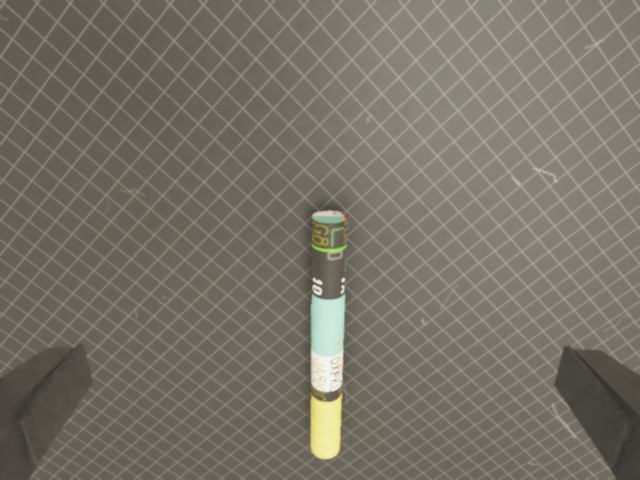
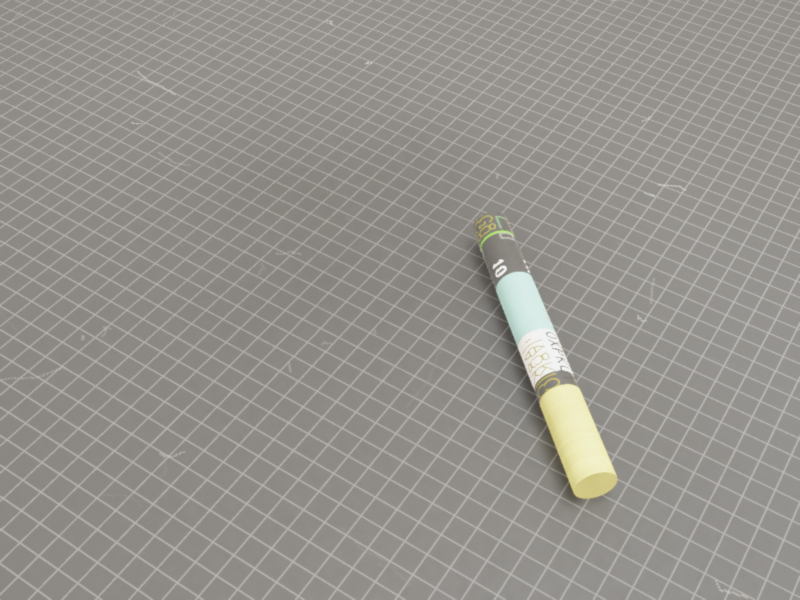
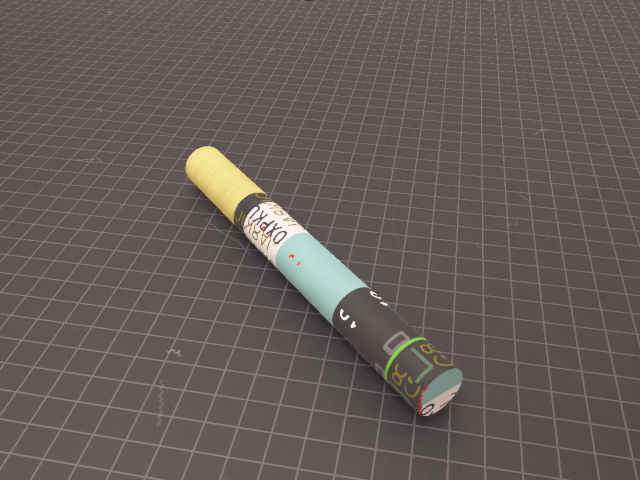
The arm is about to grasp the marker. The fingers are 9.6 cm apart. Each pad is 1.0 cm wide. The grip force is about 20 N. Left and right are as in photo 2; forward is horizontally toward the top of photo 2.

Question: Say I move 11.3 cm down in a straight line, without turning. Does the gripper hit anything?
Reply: No
